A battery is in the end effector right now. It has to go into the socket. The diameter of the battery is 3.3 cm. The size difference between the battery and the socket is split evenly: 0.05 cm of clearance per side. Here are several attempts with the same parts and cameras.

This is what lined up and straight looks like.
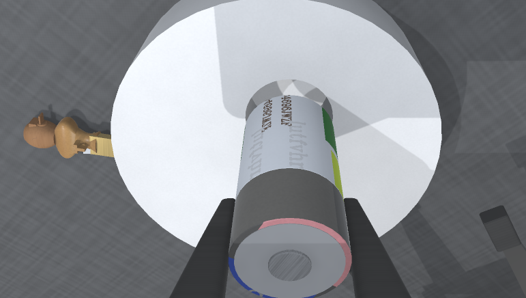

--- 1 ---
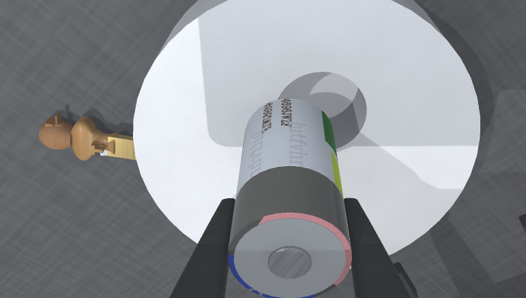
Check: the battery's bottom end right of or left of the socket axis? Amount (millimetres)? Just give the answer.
left, 12.2 mm

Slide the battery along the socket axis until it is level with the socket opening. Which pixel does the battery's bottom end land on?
(289, 131)

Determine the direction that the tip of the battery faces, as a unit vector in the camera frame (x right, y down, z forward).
[0.01, -0.53, 0.85]

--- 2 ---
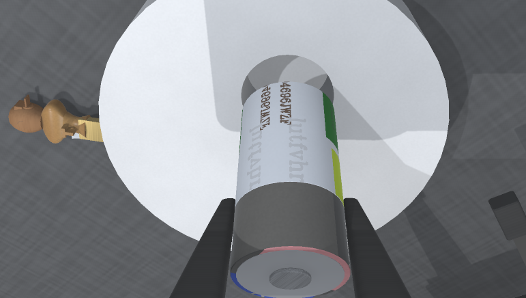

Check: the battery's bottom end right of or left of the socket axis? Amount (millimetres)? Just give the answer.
right, 0.2 mm

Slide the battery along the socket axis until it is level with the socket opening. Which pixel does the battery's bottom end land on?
(288, 104)

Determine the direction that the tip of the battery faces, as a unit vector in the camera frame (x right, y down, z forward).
[0.00, -0.75, 0.66]

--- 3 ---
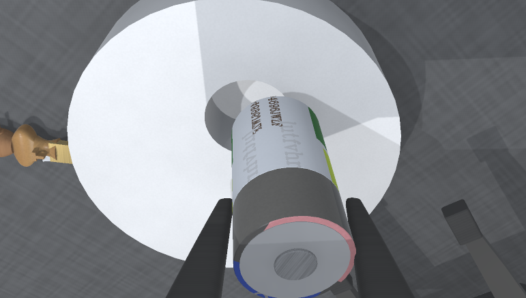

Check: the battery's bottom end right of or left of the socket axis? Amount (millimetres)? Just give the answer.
right, 10.3 mm

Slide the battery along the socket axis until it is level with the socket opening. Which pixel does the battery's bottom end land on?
(275, 119)

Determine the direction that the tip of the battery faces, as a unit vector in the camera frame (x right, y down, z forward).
[-0.10, -0.56, 0.82]

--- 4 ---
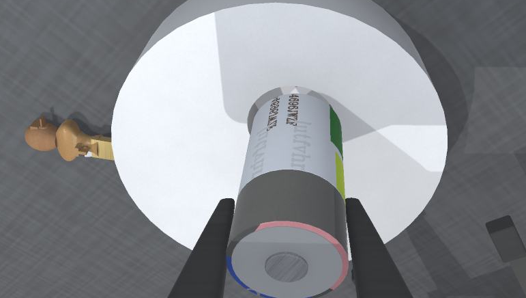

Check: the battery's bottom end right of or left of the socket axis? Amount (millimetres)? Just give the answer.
right, 1.9 mm

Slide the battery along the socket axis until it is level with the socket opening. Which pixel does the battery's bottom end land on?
(296, 121)

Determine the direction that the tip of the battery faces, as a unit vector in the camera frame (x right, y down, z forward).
[0.06, -0.59, 0.80]
